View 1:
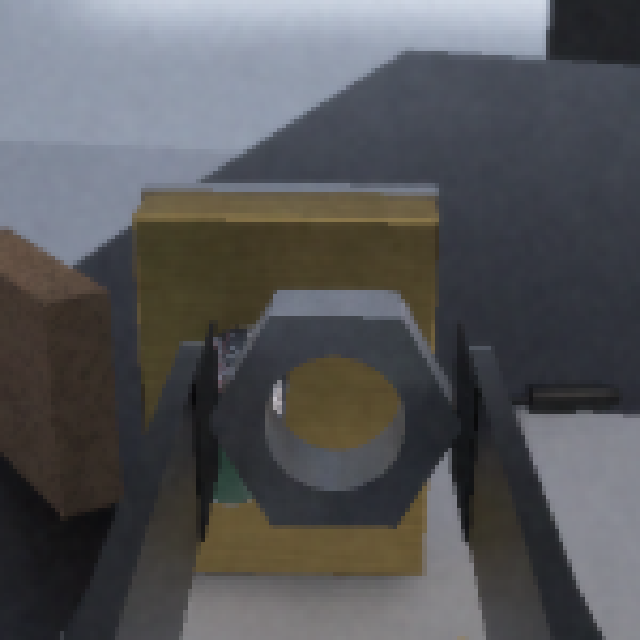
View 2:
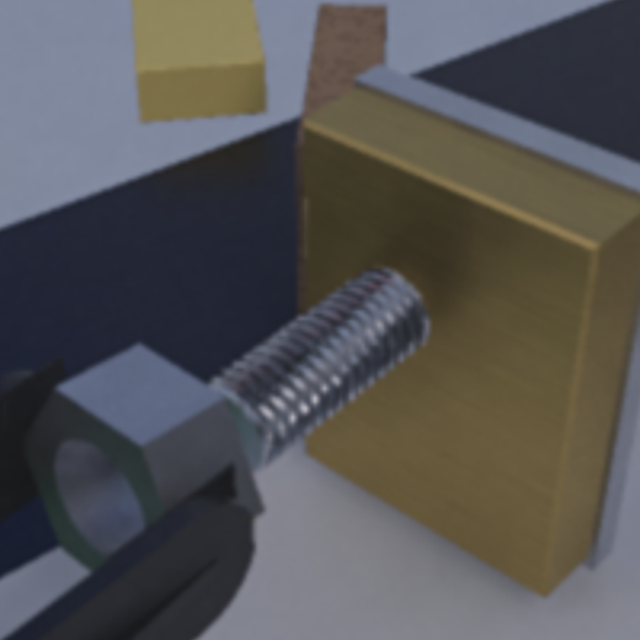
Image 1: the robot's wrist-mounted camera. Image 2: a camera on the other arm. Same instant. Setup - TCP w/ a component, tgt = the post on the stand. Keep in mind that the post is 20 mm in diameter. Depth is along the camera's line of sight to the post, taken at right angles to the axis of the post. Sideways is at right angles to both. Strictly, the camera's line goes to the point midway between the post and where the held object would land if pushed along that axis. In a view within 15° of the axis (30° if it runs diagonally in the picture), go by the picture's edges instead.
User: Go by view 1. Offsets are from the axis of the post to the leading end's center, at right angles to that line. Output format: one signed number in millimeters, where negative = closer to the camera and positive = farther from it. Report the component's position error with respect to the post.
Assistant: -31.5
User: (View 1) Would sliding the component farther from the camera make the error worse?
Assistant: No
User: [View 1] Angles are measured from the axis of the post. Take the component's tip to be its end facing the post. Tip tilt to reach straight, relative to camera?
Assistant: 6° toward the camera.
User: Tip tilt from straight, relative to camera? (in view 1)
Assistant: 6° away from the camera.
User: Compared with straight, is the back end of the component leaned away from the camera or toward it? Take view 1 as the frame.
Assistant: Toward the camera
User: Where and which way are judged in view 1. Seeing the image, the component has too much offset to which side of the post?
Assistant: The right
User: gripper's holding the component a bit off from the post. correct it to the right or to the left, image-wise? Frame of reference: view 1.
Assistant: to the left
